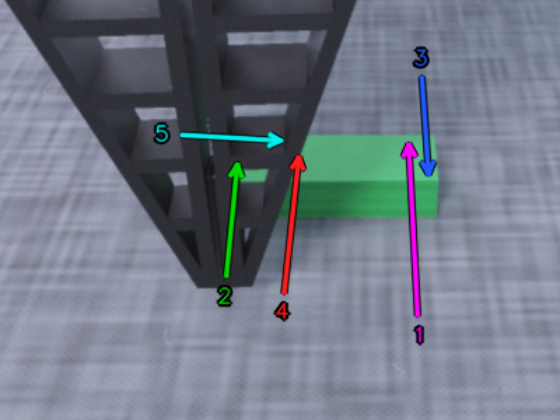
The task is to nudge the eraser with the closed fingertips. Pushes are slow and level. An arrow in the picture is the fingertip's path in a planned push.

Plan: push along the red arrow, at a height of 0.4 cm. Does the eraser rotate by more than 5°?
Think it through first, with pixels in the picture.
The push goes from (284, 292) to (298, 157).
In the picture, it goes mostly up.
The center of mass is at (335, 175). Projected to the push's height, it's at (335, 180).
The push's line passes left of the center of mass.
Pushing up, left of the center of mass, turns it clockwise.
Answer: Yes.
